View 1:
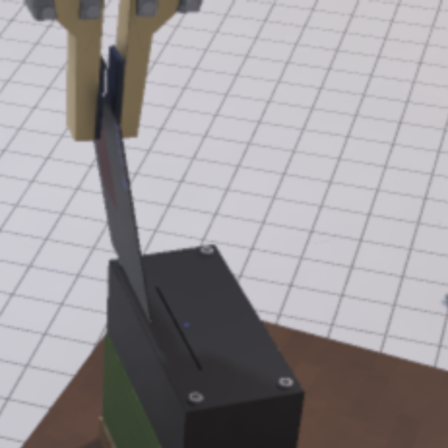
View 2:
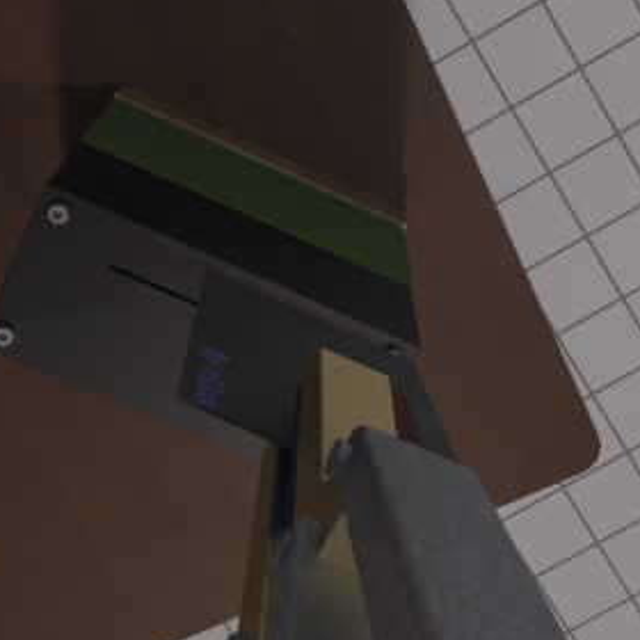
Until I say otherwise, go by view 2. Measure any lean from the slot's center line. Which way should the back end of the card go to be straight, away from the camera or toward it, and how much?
Away from the camera, 10 degrees.

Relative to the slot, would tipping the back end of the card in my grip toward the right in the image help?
No

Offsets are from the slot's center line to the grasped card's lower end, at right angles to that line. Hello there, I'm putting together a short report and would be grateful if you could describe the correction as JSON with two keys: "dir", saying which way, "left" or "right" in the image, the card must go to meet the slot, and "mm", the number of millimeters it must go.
{"dir": "left", "mm": 23.4}

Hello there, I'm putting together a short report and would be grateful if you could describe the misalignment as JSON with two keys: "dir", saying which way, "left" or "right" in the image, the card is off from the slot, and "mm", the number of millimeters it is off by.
{"dir": "right", "mm": 23.4}

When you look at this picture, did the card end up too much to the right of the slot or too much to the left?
right

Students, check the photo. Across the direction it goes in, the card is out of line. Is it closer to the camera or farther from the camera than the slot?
Closer

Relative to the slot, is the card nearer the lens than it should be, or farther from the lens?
Nearer

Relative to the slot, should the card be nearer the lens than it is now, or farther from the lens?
Farther
